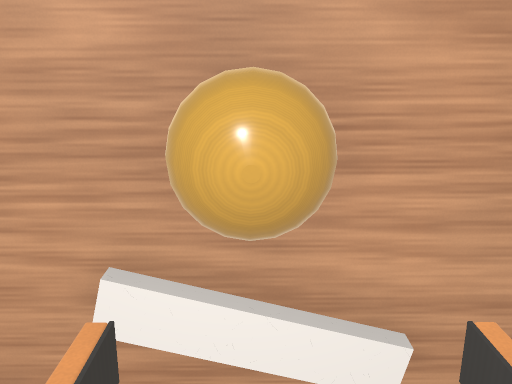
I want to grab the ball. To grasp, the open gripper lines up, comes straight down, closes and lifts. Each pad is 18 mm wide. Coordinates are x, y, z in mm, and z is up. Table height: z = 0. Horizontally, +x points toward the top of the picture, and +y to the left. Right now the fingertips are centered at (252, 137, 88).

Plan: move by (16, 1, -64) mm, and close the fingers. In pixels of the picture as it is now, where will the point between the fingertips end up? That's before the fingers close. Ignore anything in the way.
(274, 218)

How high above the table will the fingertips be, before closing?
24 mm

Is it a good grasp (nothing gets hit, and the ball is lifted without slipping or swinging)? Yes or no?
No

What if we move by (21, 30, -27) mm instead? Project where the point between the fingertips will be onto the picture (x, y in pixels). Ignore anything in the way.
(186, 239)

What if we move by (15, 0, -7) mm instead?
(289, 286)

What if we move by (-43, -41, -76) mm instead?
(365, 332)

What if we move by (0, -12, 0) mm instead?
(337, 350)

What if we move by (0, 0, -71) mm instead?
(276, 248)

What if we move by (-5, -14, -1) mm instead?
(340, 364)

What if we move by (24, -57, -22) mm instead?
(477, 234)
